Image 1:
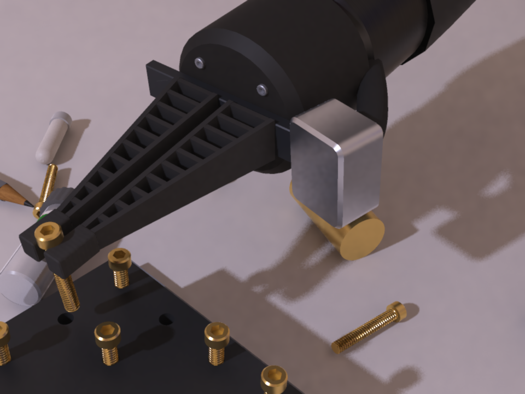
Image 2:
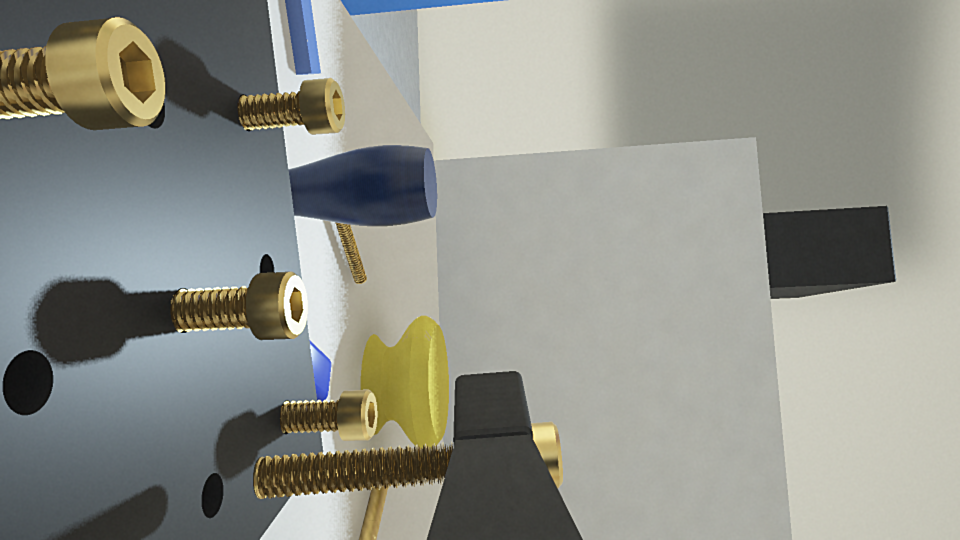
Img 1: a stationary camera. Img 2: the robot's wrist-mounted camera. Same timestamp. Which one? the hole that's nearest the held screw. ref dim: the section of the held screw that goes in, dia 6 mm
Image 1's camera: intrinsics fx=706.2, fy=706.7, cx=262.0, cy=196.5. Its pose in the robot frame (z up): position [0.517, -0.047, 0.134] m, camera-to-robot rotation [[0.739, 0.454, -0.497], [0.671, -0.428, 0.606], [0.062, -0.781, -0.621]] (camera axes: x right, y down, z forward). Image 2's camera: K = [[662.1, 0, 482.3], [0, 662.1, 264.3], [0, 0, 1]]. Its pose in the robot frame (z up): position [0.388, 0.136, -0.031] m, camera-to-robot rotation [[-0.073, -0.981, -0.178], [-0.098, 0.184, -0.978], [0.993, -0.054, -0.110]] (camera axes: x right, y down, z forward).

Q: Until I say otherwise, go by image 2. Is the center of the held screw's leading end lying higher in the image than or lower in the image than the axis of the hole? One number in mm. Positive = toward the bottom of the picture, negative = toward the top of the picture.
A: -2.3

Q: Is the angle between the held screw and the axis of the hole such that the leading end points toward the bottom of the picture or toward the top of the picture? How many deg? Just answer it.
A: 3° down

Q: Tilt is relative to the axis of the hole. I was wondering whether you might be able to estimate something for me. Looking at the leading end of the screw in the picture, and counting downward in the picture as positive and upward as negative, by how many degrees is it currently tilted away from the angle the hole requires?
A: +3°

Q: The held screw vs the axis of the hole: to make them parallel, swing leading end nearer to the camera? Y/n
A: no

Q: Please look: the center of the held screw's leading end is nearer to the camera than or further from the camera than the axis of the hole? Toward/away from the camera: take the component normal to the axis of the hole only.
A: nearer
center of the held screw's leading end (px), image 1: [72, 306]
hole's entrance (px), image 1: [65, 318]
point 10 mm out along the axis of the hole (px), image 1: [62, 301]
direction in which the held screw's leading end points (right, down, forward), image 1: [0.02, 0.72, 0.69]
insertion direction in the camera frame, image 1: [-0.06, 0.78, 0.62]
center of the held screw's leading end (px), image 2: [259, 477]
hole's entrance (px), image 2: [212, 495]
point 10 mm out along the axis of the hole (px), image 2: [277, 494]
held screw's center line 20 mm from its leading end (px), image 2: [398, 466]
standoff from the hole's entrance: 8.5 mm
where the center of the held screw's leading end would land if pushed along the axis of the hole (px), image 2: [203, 478]
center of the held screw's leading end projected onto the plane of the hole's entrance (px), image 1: [74, 321]
